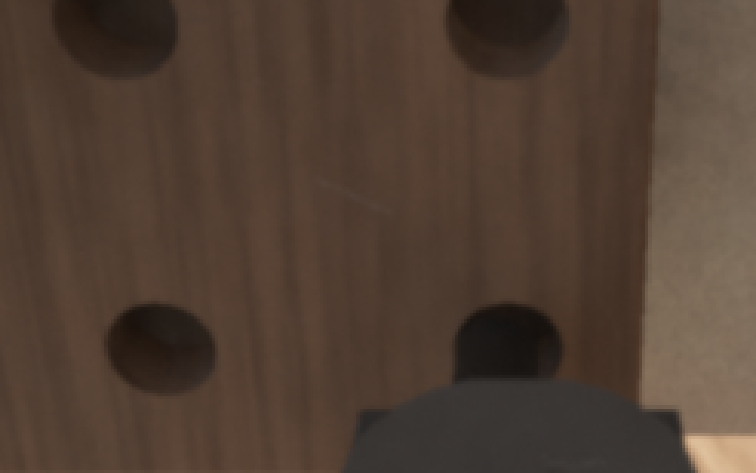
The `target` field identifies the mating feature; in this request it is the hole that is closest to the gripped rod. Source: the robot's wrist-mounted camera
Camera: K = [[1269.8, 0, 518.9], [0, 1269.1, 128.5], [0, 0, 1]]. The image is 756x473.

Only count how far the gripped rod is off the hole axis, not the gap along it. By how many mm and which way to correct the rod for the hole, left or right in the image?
1 mm right
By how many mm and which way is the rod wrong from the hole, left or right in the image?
1 mm left
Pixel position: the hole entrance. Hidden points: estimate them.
(508, 350)
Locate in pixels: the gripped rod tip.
(495, 351)
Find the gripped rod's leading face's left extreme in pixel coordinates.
(454, 350)
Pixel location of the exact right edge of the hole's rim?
(563, 351)
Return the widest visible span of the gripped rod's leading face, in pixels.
82 px
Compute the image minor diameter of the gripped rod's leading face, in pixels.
69 px
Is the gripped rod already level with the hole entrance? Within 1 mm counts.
Yes
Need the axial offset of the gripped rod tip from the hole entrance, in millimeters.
0 mm
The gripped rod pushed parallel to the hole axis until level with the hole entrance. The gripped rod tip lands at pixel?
(495, 350)
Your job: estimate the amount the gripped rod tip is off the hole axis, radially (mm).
1 mm
